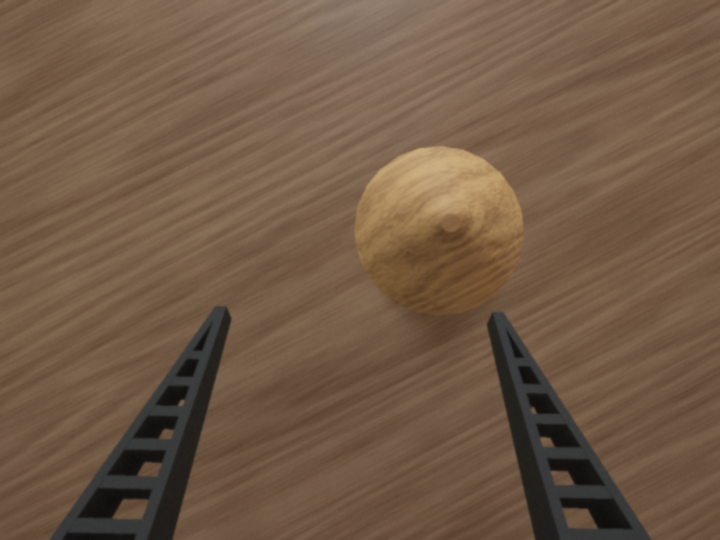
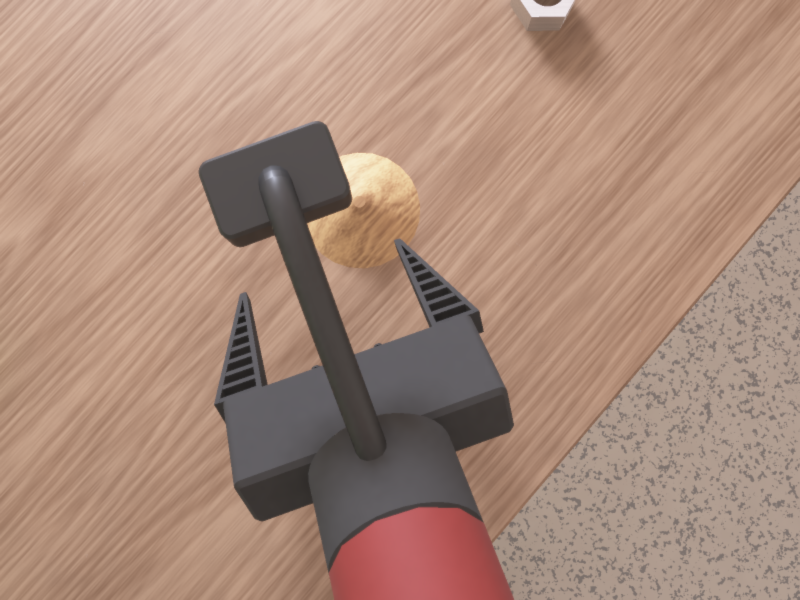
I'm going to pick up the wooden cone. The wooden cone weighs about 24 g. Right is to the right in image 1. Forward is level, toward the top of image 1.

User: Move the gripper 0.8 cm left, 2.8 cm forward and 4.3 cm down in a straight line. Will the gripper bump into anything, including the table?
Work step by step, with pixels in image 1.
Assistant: Path of the gripper's tip: [359, 315] to [343, 249]
Height above the table: 3.6 cm to -0.7 cm
After 3.0 cm, a finger hits the wooden cone at [457, 282].
Answer: Yes.
